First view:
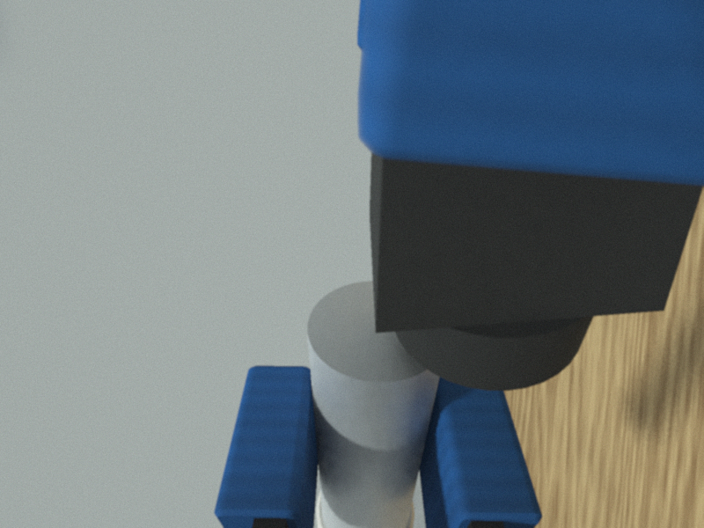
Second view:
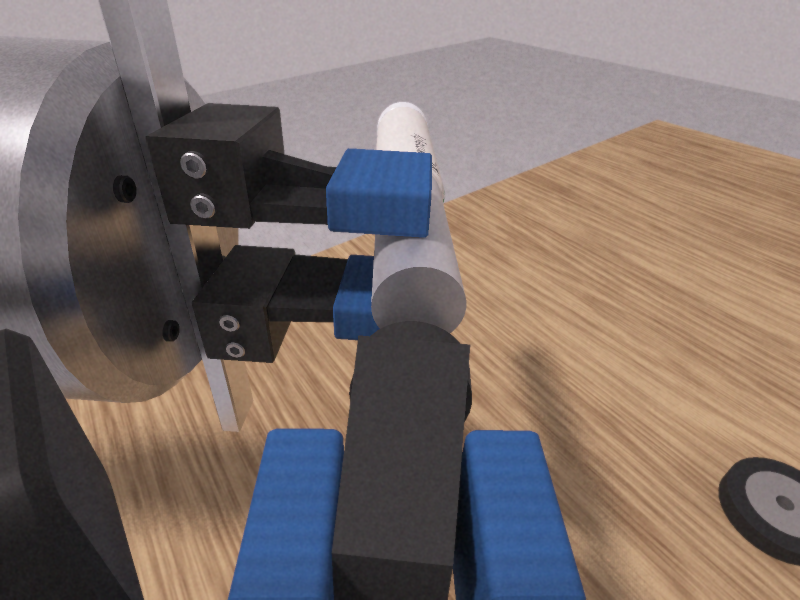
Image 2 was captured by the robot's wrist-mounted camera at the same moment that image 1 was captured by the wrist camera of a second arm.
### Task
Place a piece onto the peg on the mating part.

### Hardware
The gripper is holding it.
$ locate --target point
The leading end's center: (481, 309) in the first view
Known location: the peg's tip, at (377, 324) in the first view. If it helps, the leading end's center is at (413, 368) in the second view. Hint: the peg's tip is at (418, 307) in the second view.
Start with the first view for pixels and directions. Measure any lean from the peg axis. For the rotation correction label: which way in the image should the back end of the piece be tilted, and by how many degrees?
Right, 6°

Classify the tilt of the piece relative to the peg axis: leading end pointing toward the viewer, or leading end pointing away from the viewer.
away

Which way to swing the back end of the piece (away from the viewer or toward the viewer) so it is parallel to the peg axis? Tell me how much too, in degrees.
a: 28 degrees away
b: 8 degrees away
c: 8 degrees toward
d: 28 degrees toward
b
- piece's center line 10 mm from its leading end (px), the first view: (489, 249)
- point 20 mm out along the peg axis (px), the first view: (386, 182)
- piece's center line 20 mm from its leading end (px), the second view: (405, 441)
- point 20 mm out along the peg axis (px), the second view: (425, 383)
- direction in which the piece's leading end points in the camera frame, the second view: [0.08, -0.46, 0.88]
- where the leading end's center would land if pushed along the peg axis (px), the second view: (412, 357)
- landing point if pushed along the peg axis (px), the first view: (475, 328)
